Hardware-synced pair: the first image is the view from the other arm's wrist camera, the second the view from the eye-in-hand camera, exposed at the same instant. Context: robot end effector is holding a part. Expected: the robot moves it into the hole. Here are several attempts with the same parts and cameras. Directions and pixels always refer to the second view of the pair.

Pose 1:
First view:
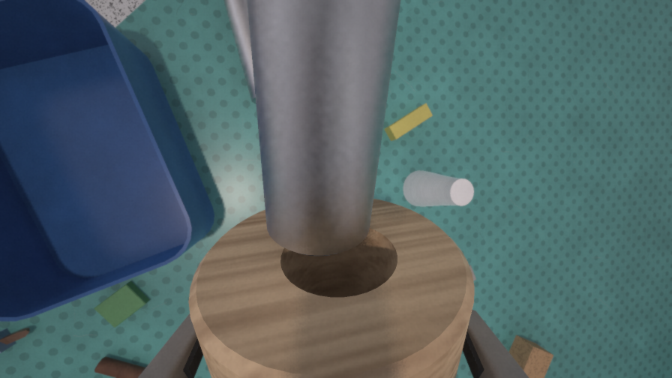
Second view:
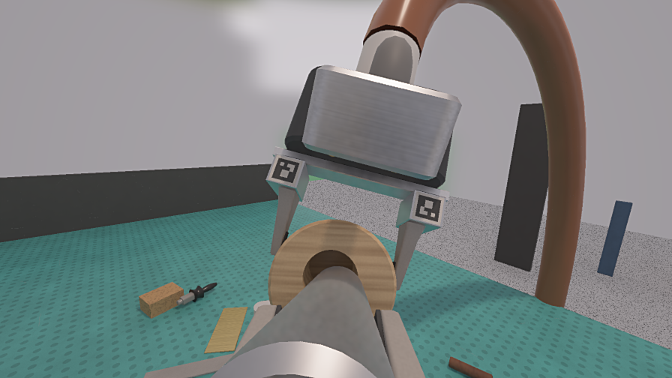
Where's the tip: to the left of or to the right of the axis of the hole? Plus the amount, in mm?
right, 3.2 mm
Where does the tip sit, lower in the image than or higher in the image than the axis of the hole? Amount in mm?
lower, 5.7 mm
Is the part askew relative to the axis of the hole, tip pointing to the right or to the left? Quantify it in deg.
right, 3.6°

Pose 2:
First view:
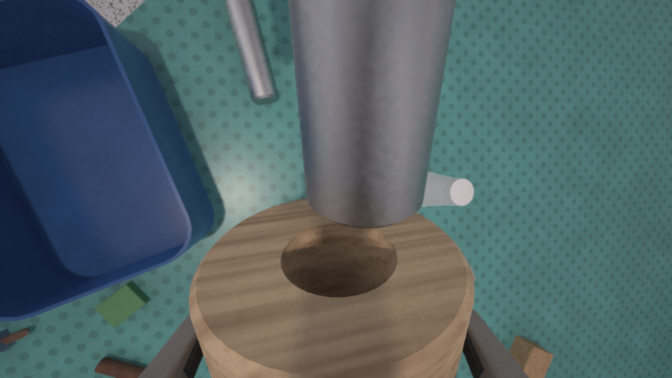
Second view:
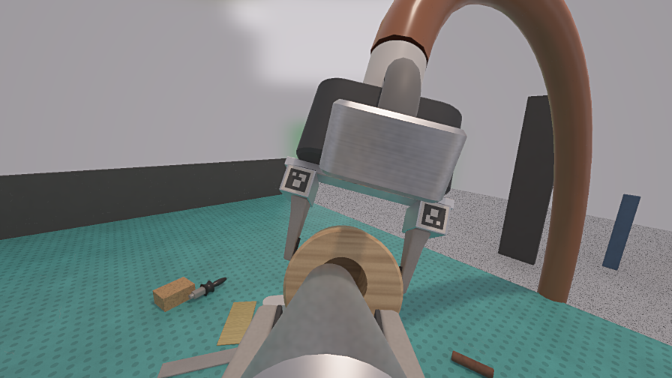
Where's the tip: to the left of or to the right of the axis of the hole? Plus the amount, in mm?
left, 5.7 mm
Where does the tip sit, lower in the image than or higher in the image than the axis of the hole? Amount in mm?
higher, 0.3 mm
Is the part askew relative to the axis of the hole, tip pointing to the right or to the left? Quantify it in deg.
left, 1.1°

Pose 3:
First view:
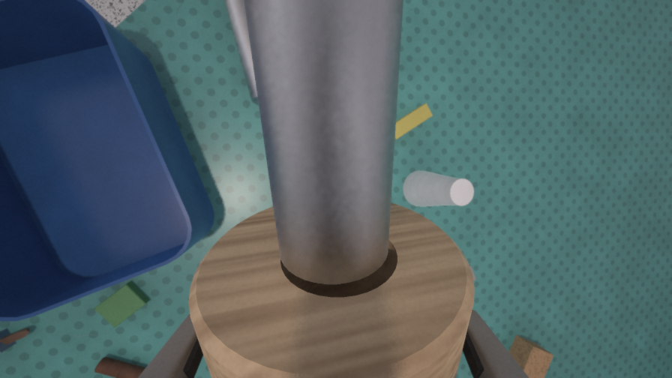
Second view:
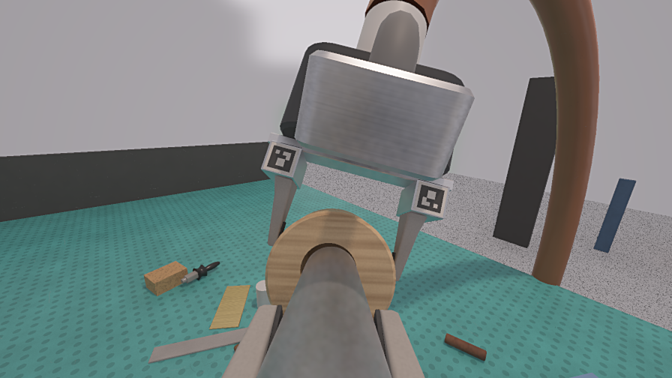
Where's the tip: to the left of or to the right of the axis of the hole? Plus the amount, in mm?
right, 1.0 mm
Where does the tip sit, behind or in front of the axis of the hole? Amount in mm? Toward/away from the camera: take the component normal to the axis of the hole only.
behind, 0.1 mm
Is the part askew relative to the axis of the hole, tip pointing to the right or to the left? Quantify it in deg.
right, 0.1°
